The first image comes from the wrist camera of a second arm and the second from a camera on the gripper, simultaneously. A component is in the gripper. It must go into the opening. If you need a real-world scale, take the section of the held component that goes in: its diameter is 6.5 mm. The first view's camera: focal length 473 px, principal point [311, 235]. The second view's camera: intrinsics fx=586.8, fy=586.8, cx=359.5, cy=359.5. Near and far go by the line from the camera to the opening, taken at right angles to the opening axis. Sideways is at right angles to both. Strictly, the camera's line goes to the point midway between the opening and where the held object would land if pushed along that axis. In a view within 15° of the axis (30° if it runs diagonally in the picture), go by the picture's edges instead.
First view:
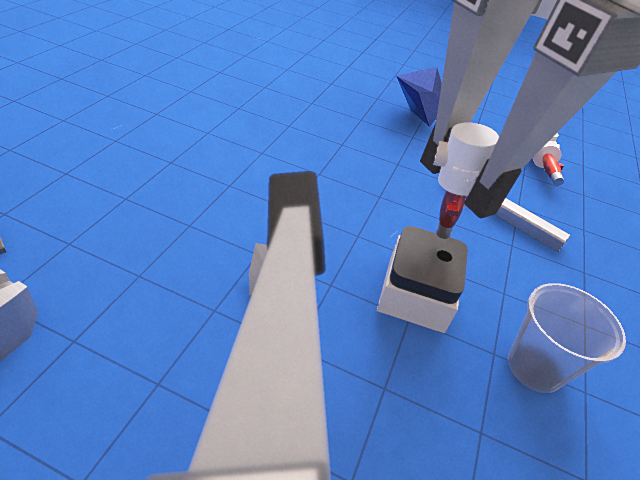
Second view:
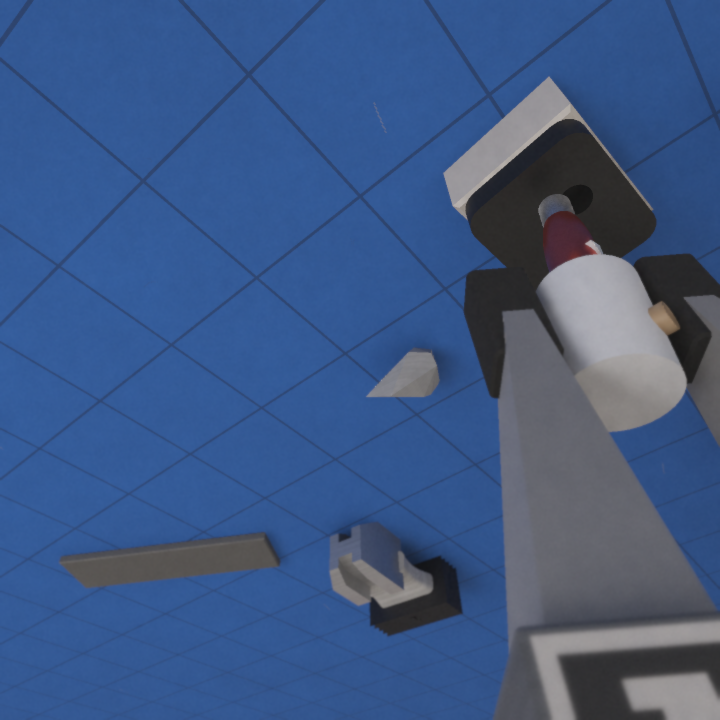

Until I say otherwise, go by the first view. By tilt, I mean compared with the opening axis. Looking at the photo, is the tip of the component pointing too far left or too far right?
It's pointing too far right.
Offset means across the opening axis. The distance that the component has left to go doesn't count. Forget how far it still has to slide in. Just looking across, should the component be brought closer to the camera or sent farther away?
closer
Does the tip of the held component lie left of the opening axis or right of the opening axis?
Left
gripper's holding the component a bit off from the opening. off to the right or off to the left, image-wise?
to the left
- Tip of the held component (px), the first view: [443, 234]
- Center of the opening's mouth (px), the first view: [444, 255]
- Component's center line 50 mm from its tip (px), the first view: [474, 136]
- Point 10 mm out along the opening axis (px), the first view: [452, 240]
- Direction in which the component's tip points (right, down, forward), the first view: [-0.05, 0.74, 0.67]
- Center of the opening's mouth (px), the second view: [576, 200]
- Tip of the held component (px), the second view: [554, 207]
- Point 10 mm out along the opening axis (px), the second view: [590, 223]
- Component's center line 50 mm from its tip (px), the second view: [619, 390]
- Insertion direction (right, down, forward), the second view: [-0.02, -0.68, 0.74]
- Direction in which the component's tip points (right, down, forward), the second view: [0.04, -0.72, 0.69]
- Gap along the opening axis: 6.6 mm
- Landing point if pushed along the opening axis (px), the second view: [546, 192]
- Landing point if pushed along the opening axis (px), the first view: [438, 244]
